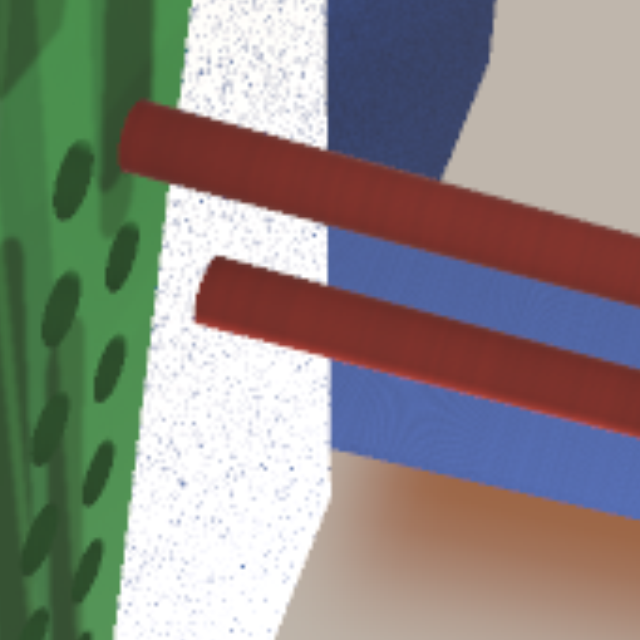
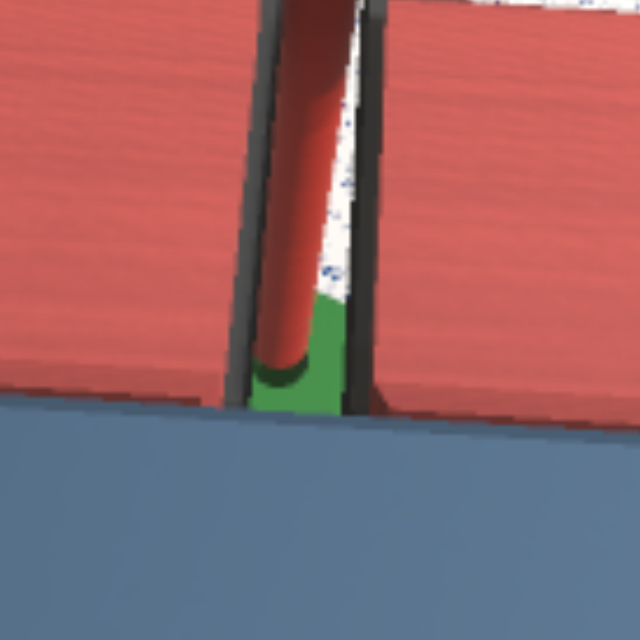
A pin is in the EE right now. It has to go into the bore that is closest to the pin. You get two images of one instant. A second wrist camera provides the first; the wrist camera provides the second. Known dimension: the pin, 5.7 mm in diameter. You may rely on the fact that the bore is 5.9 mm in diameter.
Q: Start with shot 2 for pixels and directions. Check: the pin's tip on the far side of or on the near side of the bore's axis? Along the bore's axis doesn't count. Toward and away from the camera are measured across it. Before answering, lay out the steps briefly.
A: Shot 2: tip at (278, 340), bore at (278, 359)
Shot 1: tip at (207, 289), bore at (122, 256)
Let g be the gap along the axis, d the offset away from shot 2's camera, and s the offset to the right in shot 2
s ≈ -0.1 mm
In shot 2 it looks 1.7 mm out along the axis: 0.43 g + 0.9 d = 1.7
In shot 1 it looks 6.2 mm out along the axis: 0.95 g + 0.19 d + 0.23 s = 6.2
Solving: g = 6.8 mm, d = -1.4 mm
Answer: near side
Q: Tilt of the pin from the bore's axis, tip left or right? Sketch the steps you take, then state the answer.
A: Tip at (278, 340)
50 mm back along its center line: (315, 35)
If it were straight, that would be at (292, 39)
The difference has a component of 22.8 px right
At about 13.21 px/mm, that's 22.8 / 13.21 = 1.7 mm
Its back end leans asin(1.7 / 50) = 2° that way, so its tip points left
Answer: left
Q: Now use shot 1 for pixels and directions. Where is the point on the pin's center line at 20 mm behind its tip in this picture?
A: (467, 358)
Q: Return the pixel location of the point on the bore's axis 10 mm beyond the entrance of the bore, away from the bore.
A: (257, 290)
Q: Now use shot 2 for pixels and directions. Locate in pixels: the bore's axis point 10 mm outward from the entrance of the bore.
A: (281, 312)
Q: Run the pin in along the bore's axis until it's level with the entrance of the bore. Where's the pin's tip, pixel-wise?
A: (277, 371)
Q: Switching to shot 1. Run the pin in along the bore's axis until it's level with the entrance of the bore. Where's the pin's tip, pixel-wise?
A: (115, 266)
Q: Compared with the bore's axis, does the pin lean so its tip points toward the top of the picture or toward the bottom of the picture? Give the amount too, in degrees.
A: 1° up
